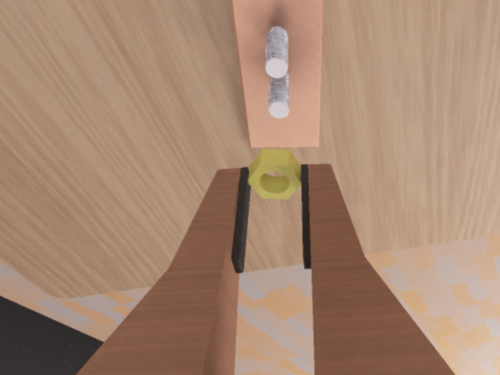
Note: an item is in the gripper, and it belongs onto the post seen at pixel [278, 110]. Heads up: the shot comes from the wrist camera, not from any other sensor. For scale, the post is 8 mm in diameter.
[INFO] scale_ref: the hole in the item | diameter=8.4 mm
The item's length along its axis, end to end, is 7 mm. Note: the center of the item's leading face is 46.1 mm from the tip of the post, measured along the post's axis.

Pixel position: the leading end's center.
(276, 165)

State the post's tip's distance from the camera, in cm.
16.8 cm

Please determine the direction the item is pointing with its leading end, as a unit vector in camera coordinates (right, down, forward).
[-0.01, -0.74, 0.68]

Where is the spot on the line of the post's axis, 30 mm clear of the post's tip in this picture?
(277, 165)

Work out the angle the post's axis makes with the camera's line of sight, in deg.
36.2

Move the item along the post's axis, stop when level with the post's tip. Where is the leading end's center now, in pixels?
(279, 75)

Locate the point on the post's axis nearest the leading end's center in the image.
(275, 201)

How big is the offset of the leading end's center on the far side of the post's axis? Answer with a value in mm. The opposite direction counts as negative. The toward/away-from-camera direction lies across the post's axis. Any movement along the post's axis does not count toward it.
-15

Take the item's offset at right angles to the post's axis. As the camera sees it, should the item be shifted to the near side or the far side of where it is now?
the far side
